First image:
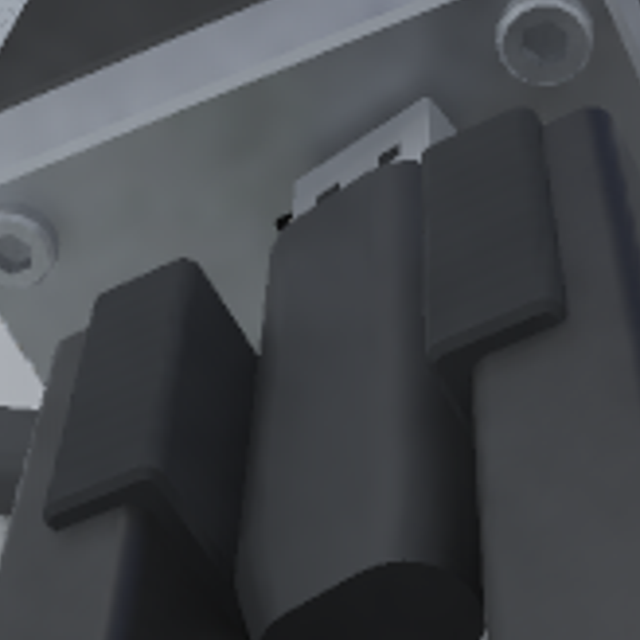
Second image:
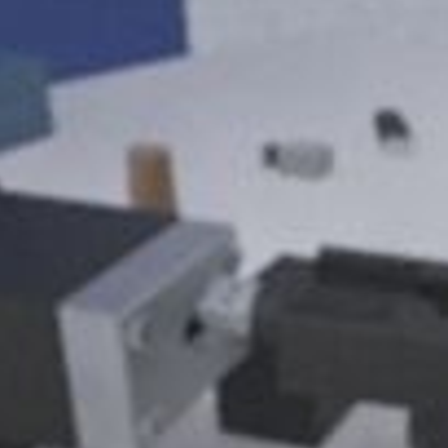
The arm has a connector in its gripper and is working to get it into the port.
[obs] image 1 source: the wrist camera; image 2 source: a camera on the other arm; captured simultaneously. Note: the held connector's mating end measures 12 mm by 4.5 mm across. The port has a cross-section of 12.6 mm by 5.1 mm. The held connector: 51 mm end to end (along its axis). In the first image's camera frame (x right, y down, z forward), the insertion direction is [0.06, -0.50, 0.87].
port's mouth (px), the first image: x=363, y=218
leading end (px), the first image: x=378, y=160
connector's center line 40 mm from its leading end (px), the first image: x=372, y=505
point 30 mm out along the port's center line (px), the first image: x=326, y=466
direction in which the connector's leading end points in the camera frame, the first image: [0.00, -0.48, 0.87]
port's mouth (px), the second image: x=197, y=325
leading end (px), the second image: x=207, y=299
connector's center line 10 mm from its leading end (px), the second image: x=251, y=306
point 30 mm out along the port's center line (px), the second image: x=327, y=346
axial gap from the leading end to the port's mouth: 1.2 mm
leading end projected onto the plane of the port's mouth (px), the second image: x=202, y=299
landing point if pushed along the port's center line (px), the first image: x=379, y=152
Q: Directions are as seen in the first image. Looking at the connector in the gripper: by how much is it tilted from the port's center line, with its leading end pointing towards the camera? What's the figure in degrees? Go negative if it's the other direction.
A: -1
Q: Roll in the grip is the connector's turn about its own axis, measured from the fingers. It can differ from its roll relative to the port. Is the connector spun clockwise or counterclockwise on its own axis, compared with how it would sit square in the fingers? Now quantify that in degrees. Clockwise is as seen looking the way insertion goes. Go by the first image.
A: counterclockwise, 9°
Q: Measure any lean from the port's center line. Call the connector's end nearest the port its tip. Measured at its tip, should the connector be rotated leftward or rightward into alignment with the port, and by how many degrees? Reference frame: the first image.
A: Rightward, 3°
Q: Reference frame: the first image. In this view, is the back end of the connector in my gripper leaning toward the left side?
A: No
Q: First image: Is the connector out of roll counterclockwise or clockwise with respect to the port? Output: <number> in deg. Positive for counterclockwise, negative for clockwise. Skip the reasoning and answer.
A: +11
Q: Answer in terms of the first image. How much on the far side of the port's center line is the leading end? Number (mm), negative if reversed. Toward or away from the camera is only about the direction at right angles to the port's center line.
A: -5.7
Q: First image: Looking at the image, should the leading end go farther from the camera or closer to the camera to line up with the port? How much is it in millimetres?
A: farther, 5.7 mm
